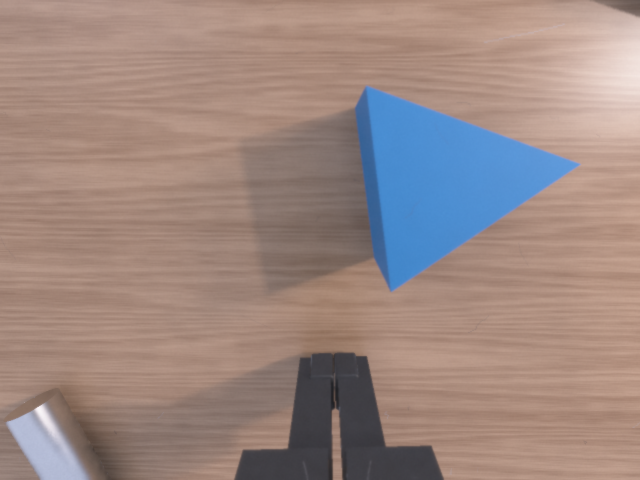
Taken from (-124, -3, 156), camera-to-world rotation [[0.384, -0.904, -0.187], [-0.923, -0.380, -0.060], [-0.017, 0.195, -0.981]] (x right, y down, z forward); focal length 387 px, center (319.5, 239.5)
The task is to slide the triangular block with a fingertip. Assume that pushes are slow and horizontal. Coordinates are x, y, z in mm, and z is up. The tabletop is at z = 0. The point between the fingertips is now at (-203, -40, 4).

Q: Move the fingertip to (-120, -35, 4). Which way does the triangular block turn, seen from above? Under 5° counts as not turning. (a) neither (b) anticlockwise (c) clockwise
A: c

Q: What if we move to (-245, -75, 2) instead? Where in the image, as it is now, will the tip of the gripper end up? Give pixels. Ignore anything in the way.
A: (367, 471)

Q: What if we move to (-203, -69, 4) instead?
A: (395, 392)
